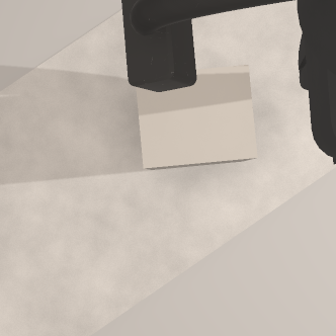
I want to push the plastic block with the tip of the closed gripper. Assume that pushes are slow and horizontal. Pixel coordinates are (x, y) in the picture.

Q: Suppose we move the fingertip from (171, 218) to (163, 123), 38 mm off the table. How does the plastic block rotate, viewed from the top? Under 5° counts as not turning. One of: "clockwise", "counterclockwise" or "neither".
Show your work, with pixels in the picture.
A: In the picture, it goes mostly up.
The center of mass is at (194, 123).
The push's line passes left of the center of mass.
Pushing up, left of the center of mass, turns it clockwise.
Answer: clockwise
